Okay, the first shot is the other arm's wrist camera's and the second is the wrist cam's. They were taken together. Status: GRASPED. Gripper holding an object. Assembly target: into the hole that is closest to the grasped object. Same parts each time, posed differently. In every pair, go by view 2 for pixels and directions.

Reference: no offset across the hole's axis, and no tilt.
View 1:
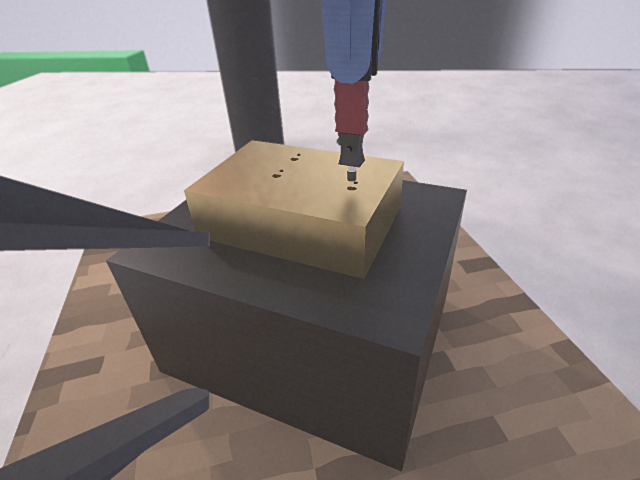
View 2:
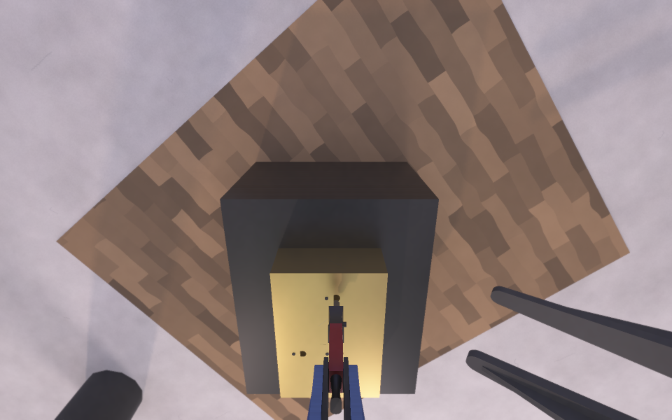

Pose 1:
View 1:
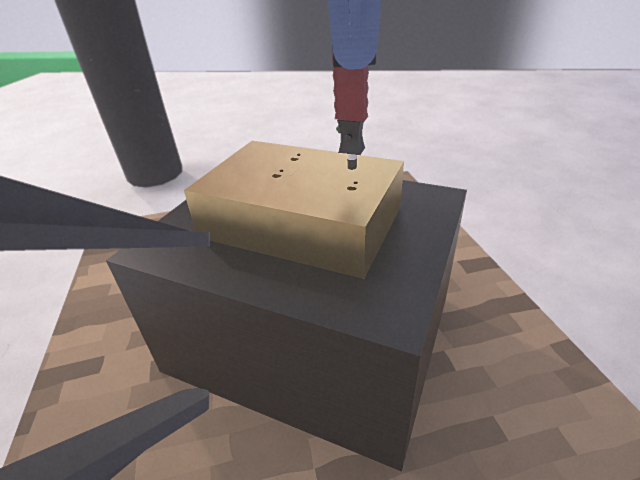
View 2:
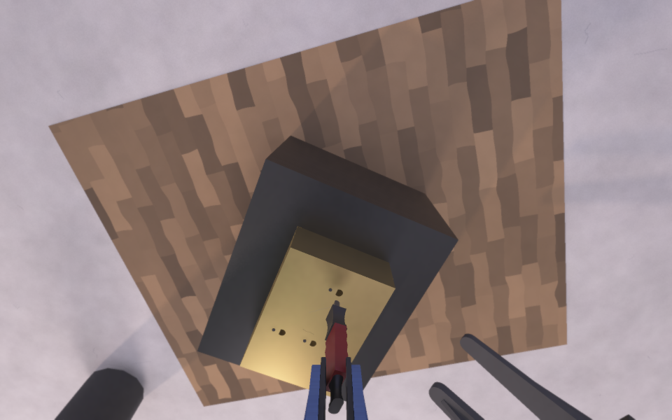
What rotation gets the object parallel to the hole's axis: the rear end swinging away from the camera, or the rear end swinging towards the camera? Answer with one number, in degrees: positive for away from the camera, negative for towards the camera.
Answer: -0.7
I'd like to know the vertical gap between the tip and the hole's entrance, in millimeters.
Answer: 9.6 mm
